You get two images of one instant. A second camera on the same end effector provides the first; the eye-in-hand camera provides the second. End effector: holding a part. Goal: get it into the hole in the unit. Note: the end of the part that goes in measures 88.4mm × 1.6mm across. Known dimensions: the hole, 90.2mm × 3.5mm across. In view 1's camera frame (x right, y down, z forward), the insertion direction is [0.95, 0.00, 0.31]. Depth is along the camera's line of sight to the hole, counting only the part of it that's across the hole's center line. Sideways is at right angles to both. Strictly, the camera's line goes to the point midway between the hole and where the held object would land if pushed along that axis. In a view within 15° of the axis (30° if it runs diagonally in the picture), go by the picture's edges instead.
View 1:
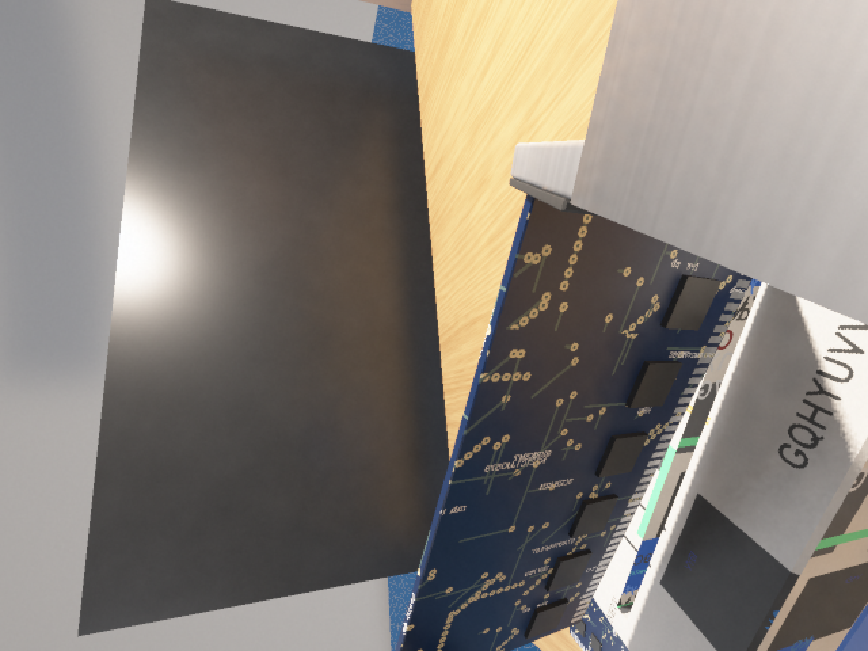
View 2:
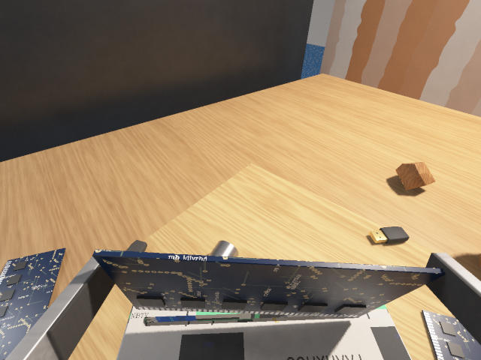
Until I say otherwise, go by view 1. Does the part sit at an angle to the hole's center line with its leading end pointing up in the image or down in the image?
Up

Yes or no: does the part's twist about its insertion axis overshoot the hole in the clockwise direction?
Yes

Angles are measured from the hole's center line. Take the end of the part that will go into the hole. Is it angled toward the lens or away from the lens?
Away from the lens

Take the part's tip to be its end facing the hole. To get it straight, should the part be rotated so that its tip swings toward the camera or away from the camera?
Toward the camera

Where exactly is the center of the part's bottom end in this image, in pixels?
(654, 466)

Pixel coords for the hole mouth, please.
(682, 458)

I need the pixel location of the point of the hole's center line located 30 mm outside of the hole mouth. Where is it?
(554, 475)

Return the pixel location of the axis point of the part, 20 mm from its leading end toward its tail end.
(580, 480)

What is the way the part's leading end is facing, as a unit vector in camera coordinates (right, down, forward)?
[0.88, 0.04, 0.47]

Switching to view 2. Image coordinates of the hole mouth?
(252, 317)

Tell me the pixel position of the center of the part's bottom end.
(251, 311)

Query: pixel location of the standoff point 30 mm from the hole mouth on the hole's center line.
(255, 282)

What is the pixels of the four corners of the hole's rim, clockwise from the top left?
(145, 317), (354, 309), (358, 318), (142, 326)

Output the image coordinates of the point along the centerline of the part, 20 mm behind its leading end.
(259, 296)

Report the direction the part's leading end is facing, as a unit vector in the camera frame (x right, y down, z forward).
[-0.11, 0.67, 0.73]

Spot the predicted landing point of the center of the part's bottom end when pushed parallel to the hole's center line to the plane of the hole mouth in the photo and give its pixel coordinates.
(250, 318)

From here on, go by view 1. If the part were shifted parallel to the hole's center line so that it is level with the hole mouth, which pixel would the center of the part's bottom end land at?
(682, 462)
